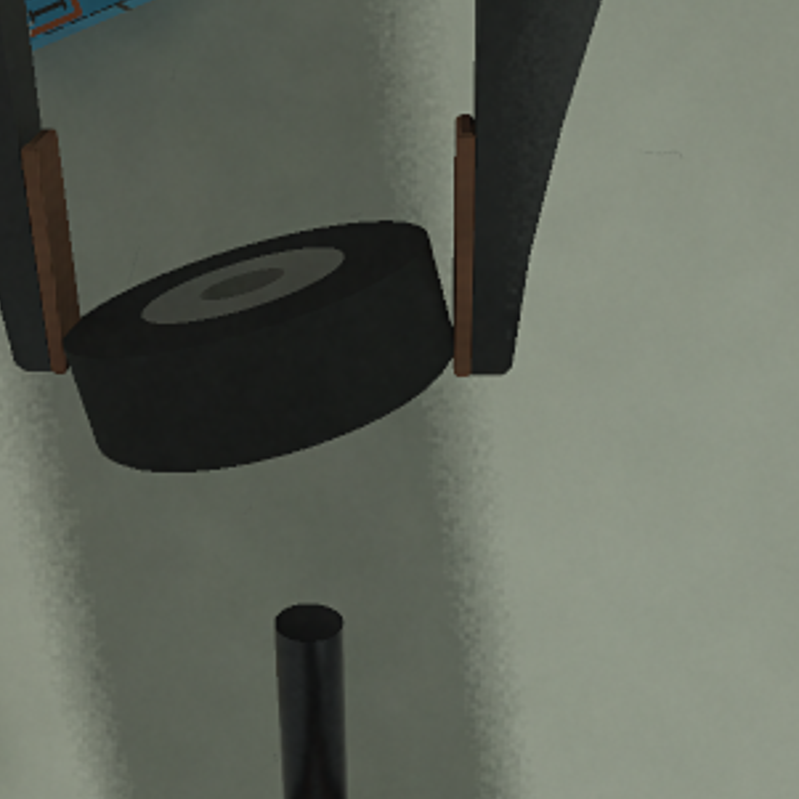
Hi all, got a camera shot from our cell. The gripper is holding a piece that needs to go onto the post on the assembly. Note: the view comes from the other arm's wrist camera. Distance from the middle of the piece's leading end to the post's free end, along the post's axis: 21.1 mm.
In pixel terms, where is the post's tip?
(308, 622)
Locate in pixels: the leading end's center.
(274, 391)
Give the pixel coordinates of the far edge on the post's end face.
(307, 603)
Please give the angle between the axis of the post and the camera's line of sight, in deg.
56.9
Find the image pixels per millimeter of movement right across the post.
9.5
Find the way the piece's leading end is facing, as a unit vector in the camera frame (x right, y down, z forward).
[0.29, 0.92, 0.25]
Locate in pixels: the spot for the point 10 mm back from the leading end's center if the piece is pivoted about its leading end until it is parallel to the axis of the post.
(270, 305)
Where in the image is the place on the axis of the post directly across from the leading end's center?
(301, 439)
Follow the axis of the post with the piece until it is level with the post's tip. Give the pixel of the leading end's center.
(282, 560)
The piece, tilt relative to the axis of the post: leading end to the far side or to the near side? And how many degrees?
3.5° to the near side
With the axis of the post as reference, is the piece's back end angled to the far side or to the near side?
Far side
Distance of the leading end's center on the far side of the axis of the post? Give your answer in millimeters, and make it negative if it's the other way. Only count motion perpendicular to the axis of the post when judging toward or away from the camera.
+12.8
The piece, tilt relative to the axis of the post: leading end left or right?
Right
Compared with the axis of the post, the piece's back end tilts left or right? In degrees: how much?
13.5° left
